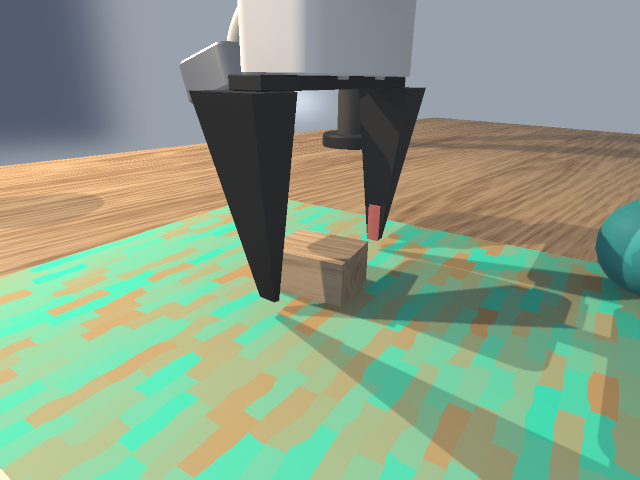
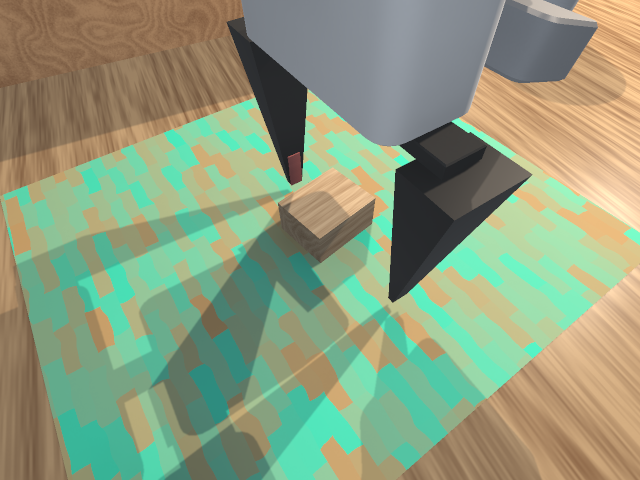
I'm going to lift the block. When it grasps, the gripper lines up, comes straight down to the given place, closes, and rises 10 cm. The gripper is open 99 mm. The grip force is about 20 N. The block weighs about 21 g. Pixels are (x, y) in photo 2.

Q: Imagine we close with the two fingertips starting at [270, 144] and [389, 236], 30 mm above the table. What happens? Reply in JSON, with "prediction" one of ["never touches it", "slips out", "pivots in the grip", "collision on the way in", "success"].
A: {"prediction": "never touches it"}
